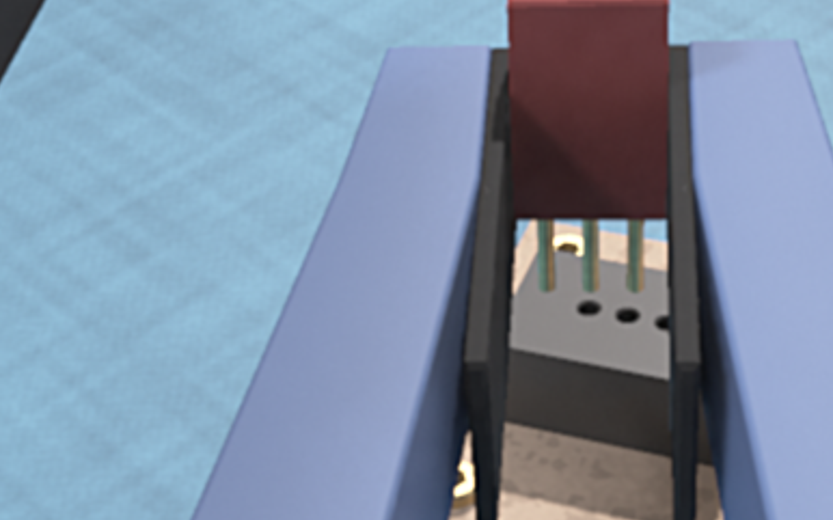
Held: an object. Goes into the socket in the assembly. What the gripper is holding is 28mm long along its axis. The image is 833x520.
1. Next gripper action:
Twist the object 16° clockwise, as seen from its rear end. Move the object 3 mm right and 10 mm away from the camera. Then guide it straight in.
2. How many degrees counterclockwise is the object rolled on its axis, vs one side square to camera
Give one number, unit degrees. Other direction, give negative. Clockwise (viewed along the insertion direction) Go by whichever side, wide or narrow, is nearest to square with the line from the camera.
-1
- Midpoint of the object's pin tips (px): [590, 287]
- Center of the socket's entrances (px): [627, 315]
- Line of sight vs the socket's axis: 49°
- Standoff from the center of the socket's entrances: 11 mm
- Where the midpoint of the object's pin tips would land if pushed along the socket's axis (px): [592, 391]
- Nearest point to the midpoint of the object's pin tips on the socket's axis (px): [627, 212]
